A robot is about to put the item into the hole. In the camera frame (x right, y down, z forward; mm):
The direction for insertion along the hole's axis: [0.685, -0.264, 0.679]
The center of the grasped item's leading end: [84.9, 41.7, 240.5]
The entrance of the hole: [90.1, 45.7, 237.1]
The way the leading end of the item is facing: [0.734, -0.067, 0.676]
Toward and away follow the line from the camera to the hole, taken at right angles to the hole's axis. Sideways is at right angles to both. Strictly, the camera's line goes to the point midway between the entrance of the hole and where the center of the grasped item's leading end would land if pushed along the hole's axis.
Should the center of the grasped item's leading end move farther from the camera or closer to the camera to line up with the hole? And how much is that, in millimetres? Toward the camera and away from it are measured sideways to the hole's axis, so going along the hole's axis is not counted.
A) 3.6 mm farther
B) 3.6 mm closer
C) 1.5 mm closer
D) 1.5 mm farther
C
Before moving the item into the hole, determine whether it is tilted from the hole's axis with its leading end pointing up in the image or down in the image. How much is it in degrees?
Down, 10°
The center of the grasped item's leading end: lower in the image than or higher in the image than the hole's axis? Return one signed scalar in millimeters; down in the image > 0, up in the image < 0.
-7.2
